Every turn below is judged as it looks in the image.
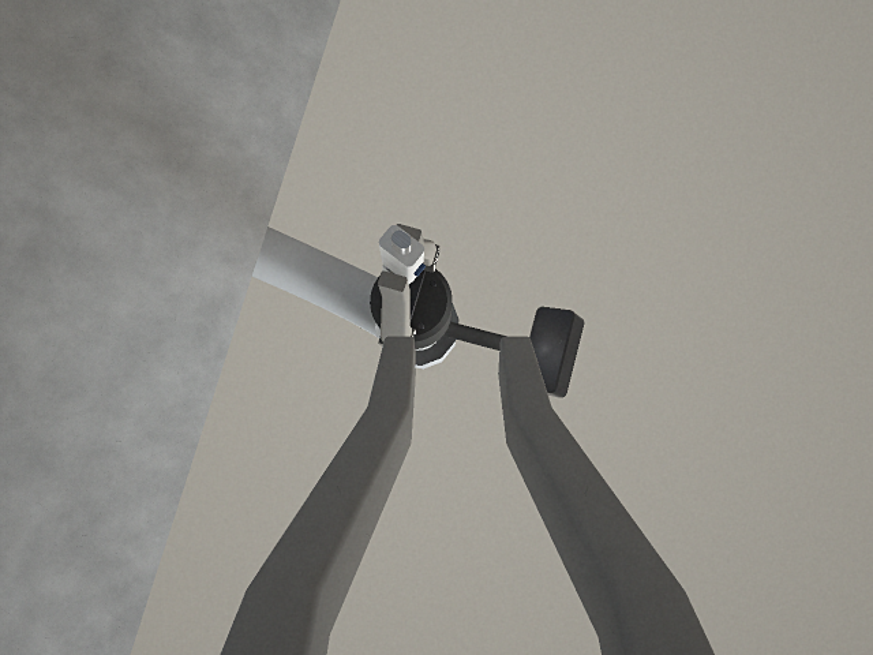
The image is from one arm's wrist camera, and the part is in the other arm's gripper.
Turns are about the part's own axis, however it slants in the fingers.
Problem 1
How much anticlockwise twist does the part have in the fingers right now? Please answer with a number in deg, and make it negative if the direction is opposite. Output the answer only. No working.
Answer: -22
